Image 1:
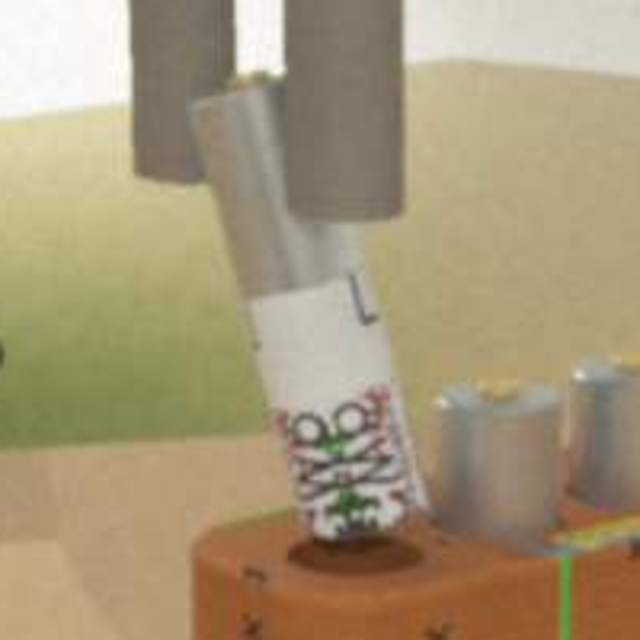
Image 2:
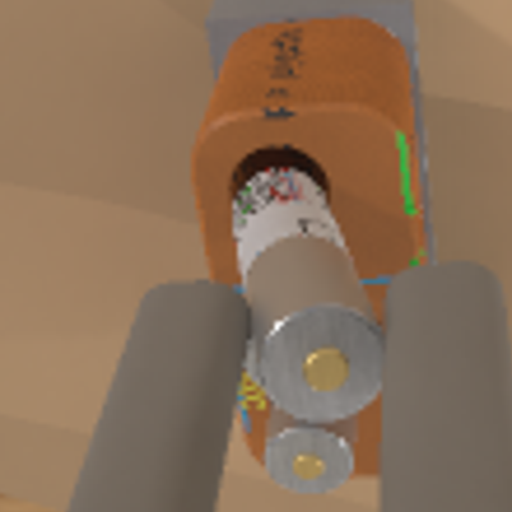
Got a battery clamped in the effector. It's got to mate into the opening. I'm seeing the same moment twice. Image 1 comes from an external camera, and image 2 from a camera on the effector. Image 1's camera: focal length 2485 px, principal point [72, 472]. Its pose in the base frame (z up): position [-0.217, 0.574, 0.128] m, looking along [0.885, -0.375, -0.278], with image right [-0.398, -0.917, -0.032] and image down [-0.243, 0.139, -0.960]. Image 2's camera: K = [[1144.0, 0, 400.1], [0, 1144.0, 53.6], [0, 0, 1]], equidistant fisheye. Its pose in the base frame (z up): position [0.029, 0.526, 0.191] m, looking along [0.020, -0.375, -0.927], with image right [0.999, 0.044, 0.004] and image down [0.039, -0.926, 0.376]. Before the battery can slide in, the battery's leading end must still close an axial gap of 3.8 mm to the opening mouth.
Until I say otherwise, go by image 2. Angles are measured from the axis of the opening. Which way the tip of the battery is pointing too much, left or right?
It points too much to the left.

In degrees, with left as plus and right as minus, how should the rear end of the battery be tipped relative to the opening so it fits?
+9°

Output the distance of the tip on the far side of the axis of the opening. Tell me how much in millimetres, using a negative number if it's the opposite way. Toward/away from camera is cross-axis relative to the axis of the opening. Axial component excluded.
1.7

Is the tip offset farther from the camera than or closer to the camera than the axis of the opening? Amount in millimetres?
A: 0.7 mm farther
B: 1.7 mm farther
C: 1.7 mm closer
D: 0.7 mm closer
B

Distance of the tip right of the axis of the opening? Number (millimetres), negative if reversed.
0.7

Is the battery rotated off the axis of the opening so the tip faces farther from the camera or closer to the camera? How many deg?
12° farther

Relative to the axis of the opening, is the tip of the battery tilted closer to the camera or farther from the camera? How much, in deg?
12° farther
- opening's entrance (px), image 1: [355, 554]
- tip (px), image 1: [367, 518]
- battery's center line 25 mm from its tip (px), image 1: [309, 305]
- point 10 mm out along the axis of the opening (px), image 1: [355, 468]
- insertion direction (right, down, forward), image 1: [0.03, 0.96, 0.28]
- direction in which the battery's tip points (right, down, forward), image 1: [0.28, 0.95, 0.17]
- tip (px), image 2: [279, 213]
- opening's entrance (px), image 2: [279, 191]
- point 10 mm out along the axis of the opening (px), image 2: [273, 224]
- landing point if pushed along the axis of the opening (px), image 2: [282, 201]
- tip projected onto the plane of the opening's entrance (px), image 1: [367, 551]

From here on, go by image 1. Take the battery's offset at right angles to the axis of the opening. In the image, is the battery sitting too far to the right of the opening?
Yes

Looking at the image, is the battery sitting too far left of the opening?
No

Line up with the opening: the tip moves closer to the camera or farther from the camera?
closer

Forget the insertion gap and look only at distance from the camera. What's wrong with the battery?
Too far from the camera.
